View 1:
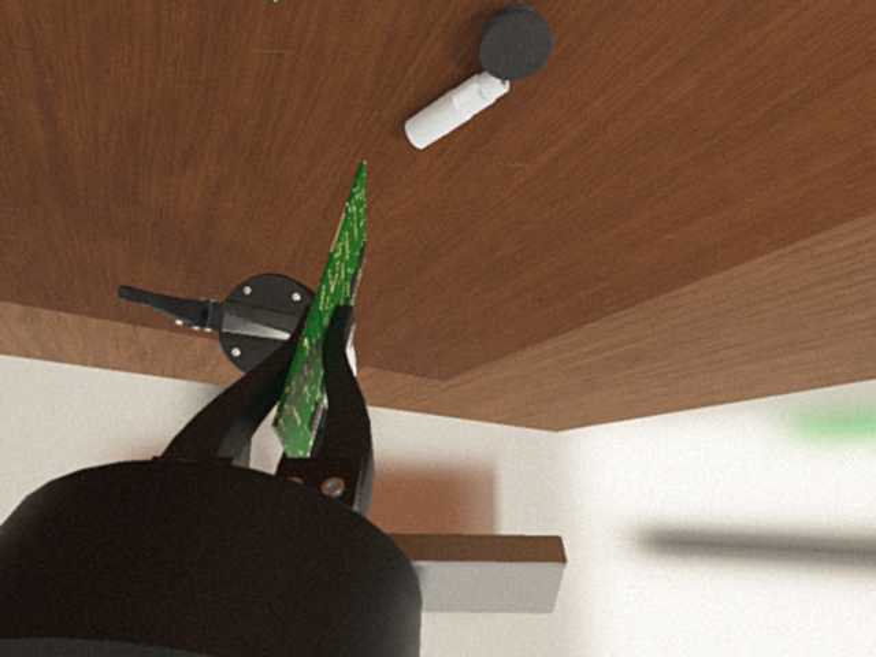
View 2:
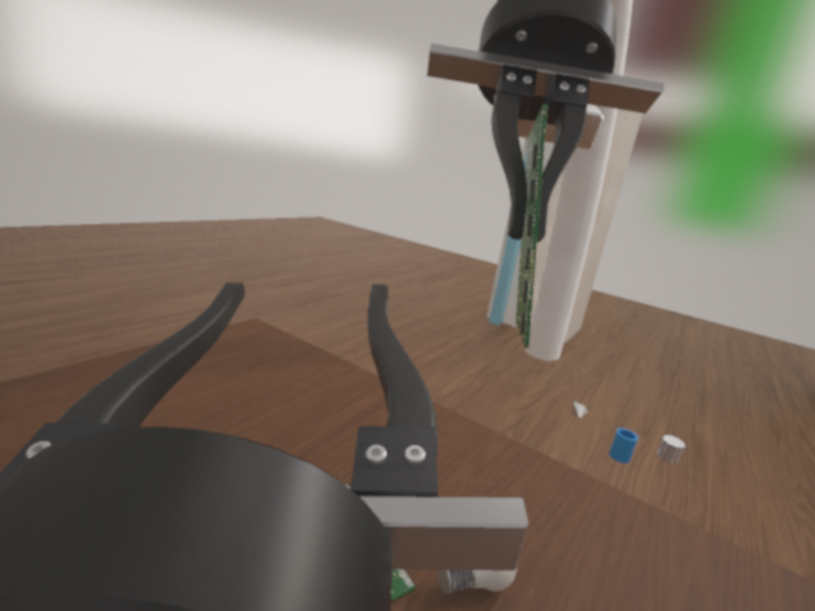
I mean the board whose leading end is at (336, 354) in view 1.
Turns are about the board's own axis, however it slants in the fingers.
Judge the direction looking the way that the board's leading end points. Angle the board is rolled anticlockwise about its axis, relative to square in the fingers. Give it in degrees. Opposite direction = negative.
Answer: -8
